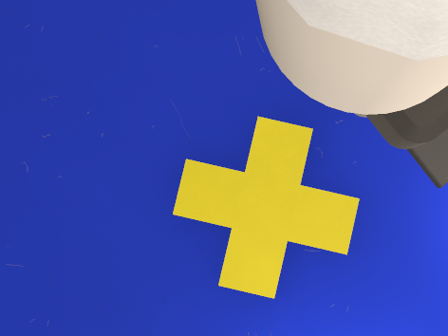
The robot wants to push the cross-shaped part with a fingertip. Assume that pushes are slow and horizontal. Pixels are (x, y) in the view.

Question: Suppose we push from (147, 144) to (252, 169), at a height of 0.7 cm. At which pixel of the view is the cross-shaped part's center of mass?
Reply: (266, 206)

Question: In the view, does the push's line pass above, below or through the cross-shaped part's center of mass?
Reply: Above it

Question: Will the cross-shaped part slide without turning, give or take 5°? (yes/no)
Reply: no
